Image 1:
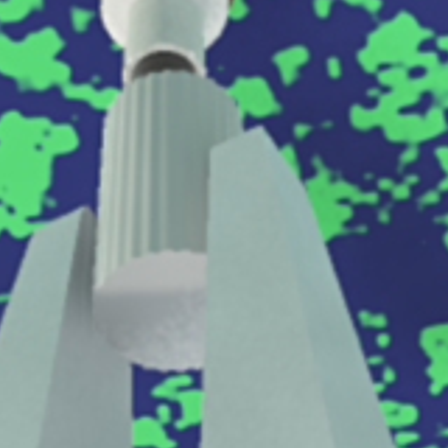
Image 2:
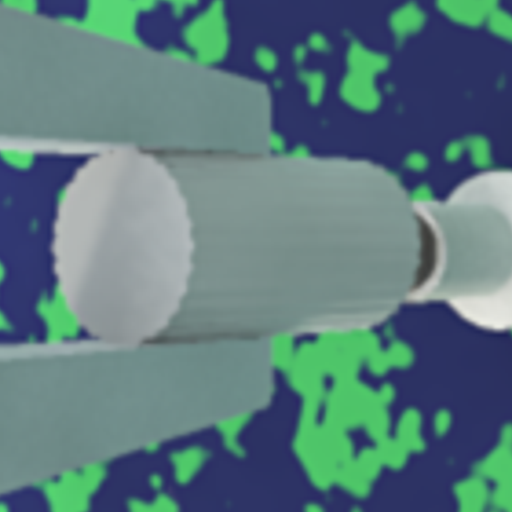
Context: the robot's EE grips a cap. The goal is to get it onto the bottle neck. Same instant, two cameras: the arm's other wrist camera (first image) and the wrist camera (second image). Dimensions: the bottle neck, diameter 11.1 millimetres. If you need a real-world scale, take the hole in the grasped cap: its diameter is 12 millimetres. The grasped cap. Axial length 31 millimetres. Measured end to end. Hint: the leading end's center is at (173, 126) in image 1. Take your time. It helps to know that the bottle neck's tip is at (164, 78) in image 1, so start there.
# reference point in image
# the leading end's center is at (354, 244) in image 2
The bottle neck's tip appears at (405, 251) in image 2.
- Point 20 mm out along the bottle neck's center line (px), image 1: (164, 178)
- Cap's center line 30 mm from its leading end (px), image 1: (174, 306)
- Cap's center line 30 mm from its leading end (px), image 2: (128, 246)
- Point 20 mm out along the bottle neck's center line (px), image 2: (276, 253)
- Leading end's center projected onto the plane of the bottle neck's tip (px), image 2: (412, 244)
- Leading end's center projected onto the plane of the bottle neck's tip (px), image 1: (173, 81)
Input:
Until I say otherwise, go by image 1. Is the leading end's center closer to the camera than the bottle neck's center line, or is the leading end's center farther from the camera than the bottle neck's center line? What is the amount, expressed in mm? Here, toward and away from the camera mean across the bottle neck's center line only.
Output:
Farther, 0.5 mm
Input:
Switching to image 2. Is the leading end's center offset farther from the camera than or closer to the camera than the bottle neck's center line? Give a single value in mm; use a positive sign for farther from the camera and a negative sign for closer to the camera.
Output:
-1.1
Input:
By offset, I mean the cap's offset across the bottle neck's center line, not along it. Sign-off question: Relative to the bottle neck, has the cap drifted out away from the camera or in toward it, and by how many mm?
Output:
In toward the camera, 1.1 mm
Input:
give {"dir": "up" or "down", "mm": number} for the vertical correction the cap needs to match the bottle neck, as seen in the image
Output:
{"dir": "down", "mm": 0.8}
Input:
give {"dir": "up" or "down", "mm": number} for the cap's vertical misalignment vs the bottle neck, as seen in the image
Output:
{"dir": "up", "mm": 0.8}
